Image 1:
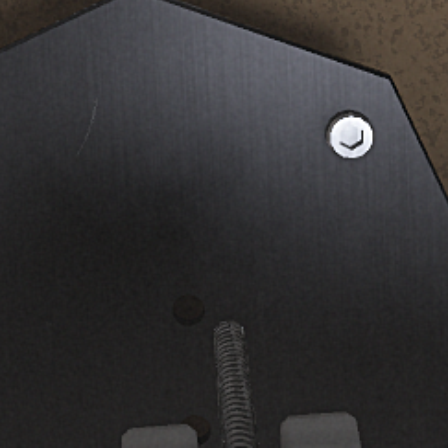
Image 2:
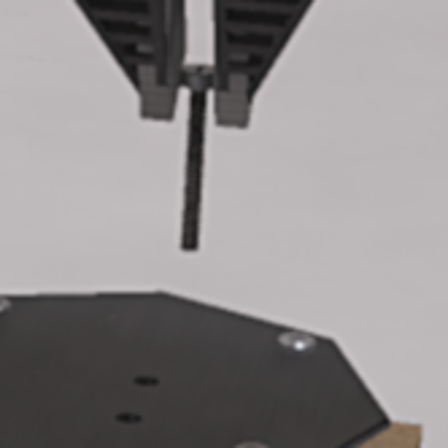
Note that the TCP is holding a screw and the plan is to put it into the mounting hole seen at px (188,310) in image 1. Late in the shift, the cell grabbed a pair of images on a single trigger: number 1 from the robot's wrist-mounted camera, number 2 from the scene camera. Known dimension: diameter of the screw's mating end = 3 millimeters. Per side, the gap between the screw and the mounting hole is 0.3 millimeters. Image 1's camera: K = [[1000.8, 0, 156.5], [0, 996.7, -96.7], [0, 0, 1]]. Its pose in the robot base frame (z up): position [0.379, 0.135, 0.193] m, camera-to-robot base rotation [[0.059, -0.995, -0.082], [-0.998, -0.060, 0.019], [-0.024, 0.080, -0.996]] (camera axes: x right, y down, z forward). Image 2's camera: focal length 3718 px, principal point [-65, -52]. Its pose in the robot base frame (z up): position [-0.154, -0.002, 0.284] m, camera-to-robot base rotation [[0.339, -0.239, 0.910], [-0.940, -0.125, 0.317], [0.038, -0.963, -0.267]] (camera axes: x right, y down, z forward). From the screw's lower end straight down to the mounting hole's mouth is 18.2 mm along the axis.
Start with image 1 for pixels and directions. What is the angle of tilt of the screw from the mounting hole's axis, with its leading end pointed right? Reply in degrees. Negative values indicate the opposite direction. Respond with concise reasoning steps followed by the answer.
Leading end at [229, 334]
10 mm back along its center line: [234, 394]
If it were straight, that would be at [234, 394]
The difference has a component of 0.0 px right
At about 11.9 px/mm, that's 0.0 / 11.9 = 0.0 mm
Its tail end leans asin(0.0 / 10) = 0° that way
=> 0
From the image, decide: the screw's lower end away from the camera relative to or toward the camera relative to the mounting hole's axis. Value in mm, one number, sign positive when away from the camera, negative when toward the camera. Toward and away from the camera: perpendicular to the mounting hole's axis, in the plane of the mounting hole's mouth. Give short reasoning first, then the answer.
Image 1: leading end at [229, 334], mounting hole at [188, 310]
Image 2: leading end at [189, 249], mounting hole at [146, 381]
Let g be the gap along the axis, d the offset away from image 1's camera, and s the offset to the right in image 1
s ≈ 4.0 mm
In image 1 it looks 2.1 mm out along the axis: 0.45 g + 0.89 d - 0.03 s = 2.1
In image 2 it looks 19.1 mm out along the axis: 0.93 g - 0.37 d - 0.06 s = 19.1
Solving: g = 18.1 mm, d = -6.7 mm
=> -6.7
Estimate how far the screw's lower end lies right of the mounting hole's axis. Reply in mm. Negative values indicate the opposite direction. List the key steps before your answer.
Leading end at [229, 334], mounting hole at [188, 310]
Gap along the axis ≈ 18.2 mm
Pushed straight in, it lands at [221, 251]
Its miss has a component of 35.9 px right
Scale that way ≈ 8.89 px/mm
Offset = 35.9 / 8.89 = 4.0 mm
=> 4.0
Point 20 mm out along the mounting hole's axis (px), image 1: [190, 414]
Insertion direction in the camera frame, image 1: [0.02, -0.08, 1.00]
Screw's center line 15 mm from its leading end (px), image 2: [195, 149]
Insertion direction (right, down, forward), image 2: [-0.04, 0.96, 0.27]
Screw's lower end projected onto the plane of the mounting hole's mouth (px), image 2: [182, 367]
